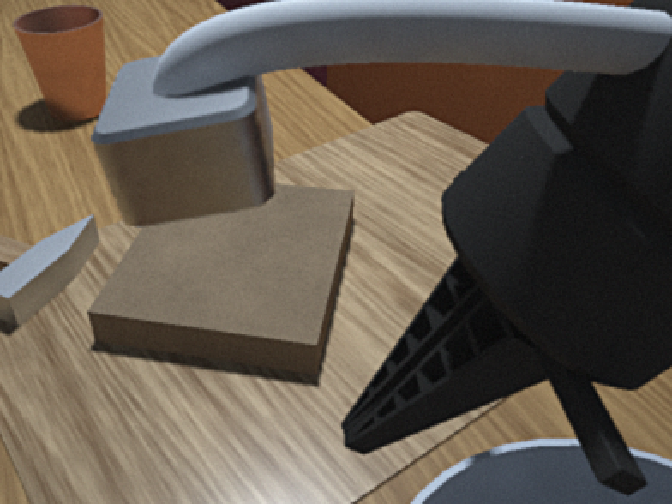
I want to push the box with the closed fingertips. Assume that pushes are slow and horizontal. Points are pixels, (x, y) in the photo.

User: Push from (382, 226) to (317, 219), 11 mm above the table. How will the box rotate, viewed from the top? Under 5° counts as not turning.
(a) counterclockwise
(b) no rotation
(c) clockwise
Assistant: a
